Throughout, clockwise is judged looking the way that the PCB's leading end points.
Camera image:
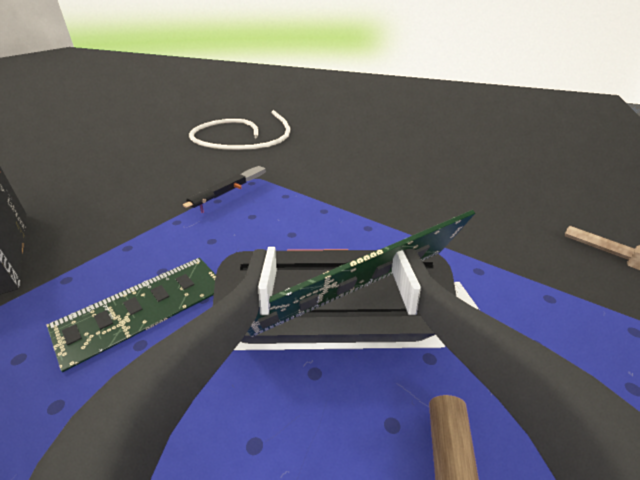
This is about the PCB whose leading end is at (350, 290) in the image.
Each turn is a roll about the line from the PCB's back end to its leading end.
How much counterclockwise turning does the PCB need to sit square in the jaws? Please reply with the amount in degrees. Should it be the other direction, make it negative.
-25
